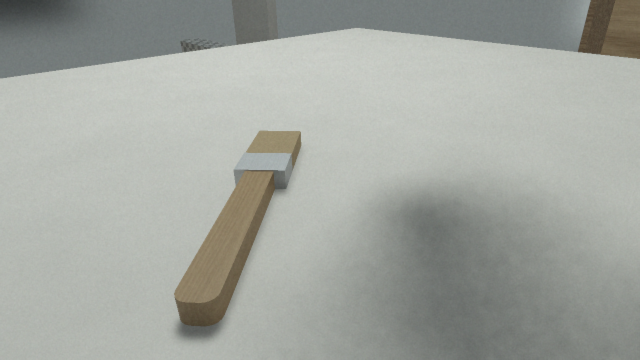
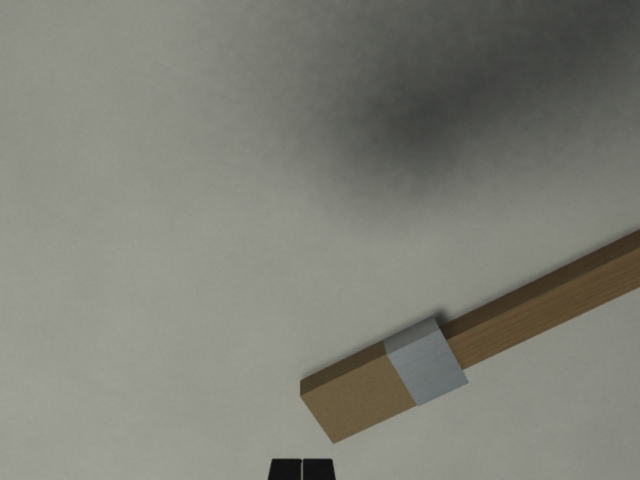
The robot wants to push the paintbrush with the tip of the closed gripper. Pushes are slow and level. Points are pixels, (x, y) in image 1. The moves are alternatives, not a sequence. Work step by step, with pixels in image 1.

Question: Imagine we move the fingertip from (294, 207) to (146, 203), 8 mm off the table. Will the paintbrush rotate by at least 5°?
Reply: Center of mass: (257, 185)
Looking along the push, its line passes 27 mm left of the center of mass.
Pushing on the left turns it clockwise.
Answer: Yes.

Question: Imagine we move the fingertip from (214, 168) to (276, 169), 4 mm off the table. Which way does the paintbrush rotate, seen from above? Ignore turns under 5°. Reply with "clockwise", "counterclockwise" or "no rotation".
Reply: Center of mass: (257, 185)
Looking along the push, its line passes 28 mm left of the center of mass.
Pushing on the left turns it clockwise.
Answer: clockwise
